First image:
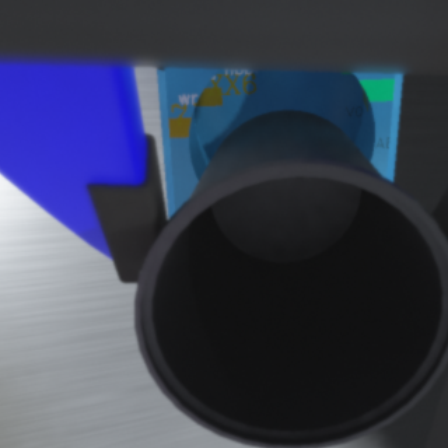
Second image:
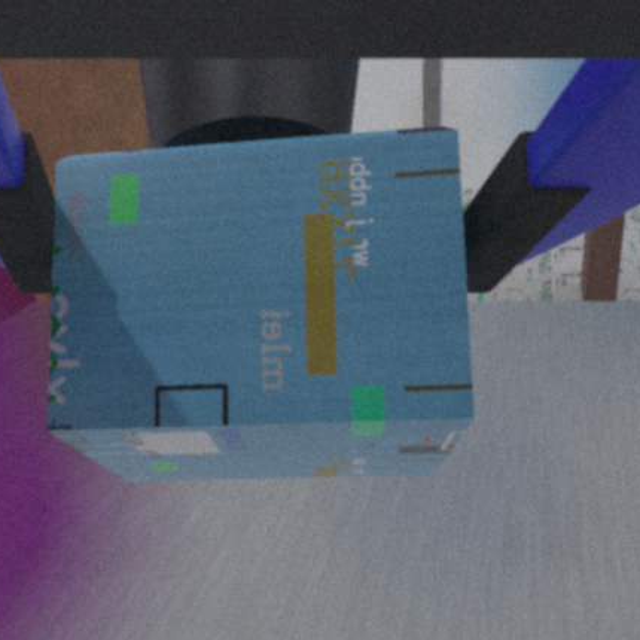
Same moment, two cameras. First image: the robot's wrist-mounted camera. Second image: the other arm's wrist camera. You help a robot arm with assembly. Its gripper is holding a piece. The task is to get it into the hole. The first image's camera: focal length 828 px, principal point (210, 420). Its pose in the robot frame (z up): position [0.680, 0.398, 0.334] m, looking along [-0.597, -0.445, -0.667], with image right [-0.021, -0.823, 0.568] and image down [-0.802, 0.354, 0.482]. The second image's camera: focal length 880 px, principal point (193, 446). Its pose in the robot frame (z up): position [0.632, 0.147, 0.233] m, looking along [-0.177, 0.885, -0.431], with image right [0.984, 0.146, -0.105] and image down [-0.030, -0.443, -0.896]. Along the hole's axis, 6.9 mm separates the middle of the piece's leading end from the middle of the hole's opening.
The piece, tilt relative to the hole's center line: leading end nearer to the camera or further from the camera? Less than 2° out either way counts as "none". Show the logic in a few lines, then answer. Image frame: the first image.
Leading end at (284, 191)
50 mm back along its center line: (295, 316)
If it were straight, that would be at (296, 316)
The difference has a component of 0.1 px nearer to the camera
At about 5.78 px/mm, that's 0.1 / 5.78 = 0.0 mm
Its rear end leans asin(0.0 / 50) = 0° that way
Answer: none
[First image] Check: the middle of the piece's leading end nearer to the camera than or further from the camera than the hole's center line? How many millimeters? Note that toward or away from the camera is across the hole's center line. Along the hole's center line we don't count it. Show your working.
The first image: leading end at (284, 191), hole at (281, 142)
The second image: leading end at (249, 169), hole at (296, 207)
Let g be the gap along the axis, d the offset away from the first image's camera, and s the offset to the right in the first image
s ≈ -0.2 mm
In the first image it looks 9.3 mm out along the axis: 0.32 g + 0.95 d = 9.3
In the second image it looks 6.4 mm out along the axis: 0.9 g + 0.03 d + 0.43 s = 6.4
Solving: g = 7.0 mm, d = 7.4 mm
Answer: Further, 7.4 mm
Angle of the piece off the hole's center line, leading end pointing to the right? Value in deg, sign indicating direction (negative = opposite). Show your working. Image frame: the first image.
Leading end at (284, 191)
50 mm back along its center line: (295, 316)
If it were straight, that would be at (296, 316)
The difference has a component of 1.2 px to the left
At about 6.66 px/mm, that's 1.2 / 6.66 = 0.2 mm
Its rear end leans asin(0.2 / 50) = 0° that way
Answer: 0
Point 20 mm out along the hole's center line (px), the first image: (285, 179)
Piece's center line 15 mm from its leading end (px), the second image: (249, 87)
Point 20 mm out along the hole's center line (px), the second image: (294, 95)
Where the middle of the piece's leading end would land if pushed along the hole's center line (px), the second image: (250, 208)
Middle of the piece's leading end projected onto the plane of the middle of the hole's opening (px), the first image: (283, 179)
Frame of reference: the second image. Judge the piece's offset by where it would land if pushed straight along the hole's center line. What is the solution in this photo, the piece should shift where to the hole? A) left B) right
B
